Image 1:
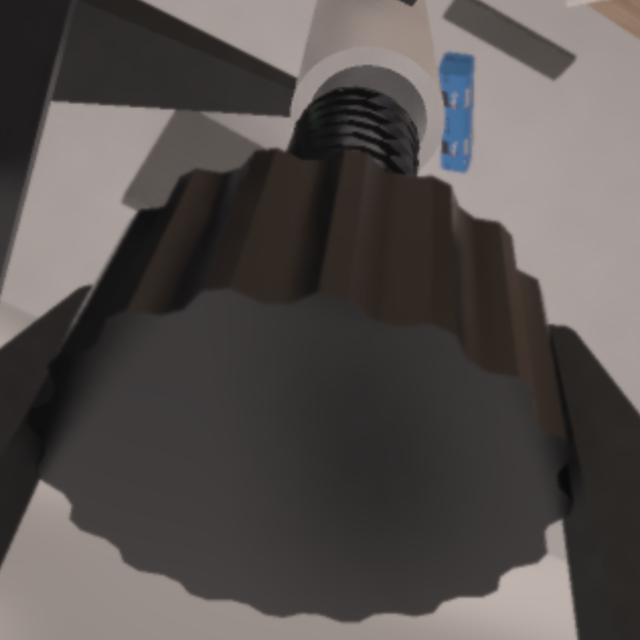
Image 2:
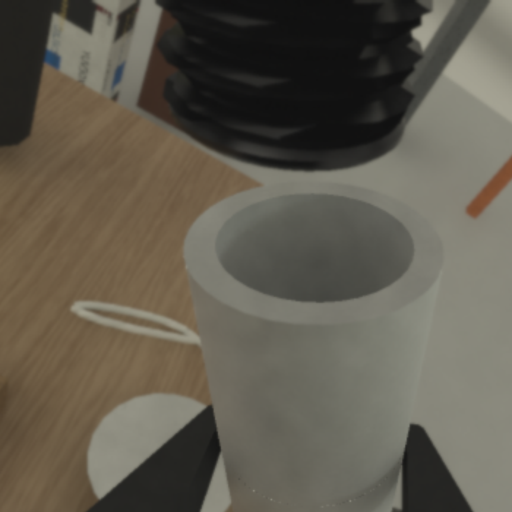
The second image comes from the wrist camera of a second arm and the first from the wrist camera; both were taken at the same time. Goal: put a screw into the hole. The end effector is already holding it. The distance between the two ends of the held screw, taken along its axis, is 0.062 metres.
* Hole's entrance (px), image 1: (367, 121)
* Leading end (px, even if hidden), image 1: (356, 140)
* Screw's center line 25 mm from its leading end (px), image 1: (339, 238)
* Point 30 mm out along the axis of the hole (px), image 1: (364, 215)
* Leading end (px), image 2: (290, 118)
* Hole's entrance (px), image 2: (316, 240)
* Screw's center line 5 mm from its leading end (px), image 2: (293, 53)
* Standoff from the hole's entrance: 1.3 cm
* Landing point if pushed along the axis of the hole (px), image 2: (293, 254)
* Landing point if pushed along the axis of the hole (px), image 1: (358, 105)

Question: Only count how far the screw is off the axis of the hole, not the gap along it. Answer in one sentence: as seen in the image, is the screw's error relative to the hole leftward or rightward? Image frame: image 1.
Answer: Its error is leftward.

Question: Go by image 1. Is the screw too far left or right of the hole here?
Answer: left

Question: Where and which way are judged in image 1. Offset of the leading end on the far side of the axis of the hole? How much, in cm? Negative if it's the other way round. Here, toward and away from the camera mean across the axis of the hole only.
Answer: -0.3

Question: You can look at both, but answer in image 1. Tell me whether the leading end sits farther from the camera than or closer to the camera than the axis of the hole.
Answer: Closer

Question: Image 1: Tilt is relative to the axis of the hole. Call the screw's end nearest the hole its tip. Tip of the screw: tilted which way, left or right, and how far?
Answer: 3° to the right

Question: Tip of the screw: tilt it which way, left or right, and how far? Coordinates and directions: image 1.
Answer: 3° to the left

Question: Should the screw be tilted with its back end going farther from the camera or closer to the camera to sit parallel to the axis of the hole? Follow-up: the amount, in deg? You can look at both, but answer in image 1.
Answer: 3° closer

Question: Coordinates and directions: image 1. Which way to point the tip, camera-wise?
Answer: Away from the camera.
